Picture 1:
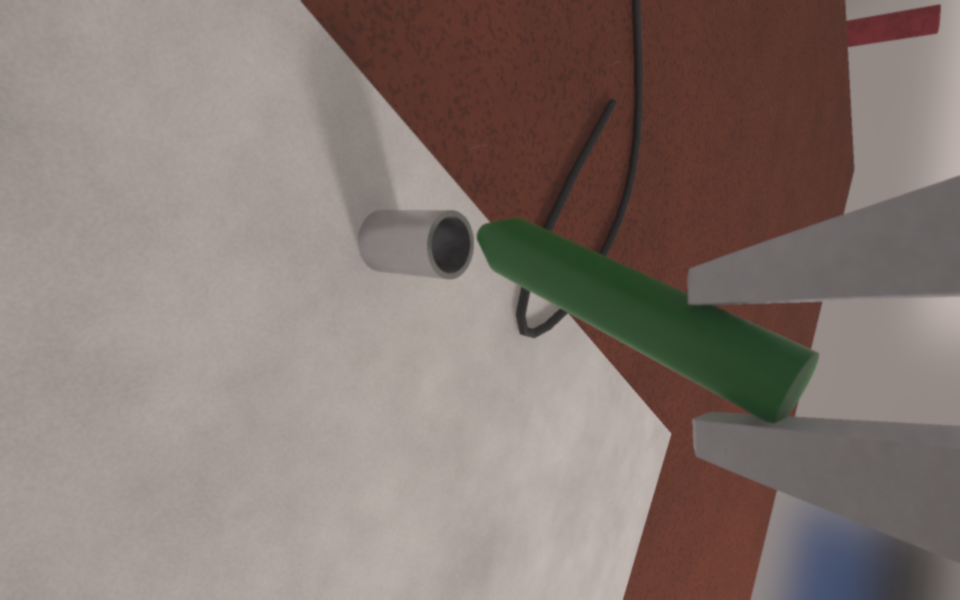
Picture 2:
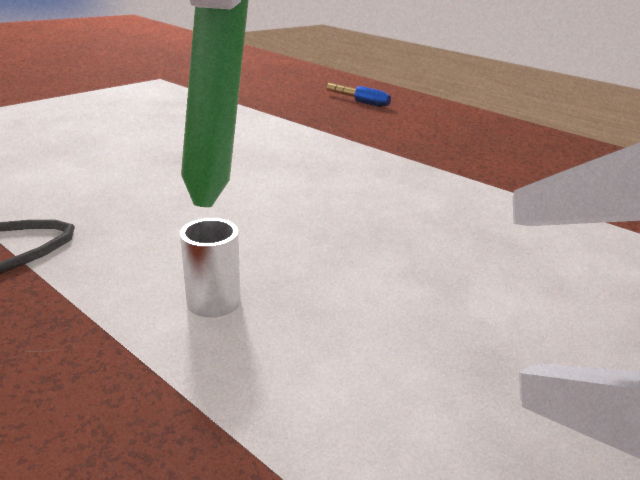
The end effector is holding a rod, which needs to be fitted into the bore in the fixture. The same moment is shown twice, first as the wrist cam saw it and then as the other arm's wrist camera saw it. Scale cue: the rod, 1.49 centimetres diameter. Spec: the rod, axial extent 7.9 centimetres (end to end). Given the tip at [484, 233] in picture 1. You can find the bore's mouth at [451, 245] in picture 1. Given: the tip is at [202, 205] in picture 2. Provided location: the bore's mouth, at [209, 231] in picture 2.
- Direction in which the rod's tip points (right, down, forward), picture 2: [-0.14, 0.97, 0.21]

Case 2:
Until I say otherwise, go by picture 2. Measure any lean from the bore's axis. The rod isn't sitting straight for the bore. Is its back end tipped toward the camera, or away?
Away

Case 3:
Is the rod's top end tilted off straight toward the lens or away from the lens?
Away from the lens, 16 degrees.
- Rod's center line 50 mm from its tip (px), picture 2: [218, 37]
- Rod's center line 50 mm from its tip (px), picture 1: [651, 317]

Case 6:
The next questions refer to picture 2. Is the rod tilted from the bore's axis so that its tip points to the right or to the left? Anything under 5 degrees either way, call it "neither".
Left

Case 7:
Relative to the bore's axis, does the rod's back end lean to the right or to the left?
Right
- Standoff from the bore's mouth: 11 mm
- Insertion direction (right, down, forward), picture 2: [-0.05, 0.87, 0.50]
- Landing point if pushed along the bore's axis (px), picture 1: [452, 232]
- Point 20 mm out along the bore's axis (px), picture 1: [510, 248]
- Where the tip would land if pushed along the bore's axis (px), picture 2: [205, 236]

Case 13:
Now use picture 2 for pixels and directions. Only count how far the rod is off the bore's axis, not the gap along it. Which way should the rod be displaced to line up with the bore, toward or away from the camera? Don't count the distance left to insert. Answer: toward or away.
away
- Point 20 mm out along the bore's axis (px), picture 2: [205, 174]

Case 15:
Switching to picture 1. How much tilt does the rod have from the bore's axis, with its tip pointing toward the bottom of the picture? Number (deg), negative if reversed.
-18

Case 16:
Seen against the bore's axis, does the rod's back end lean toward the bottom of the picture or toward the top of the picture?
Down
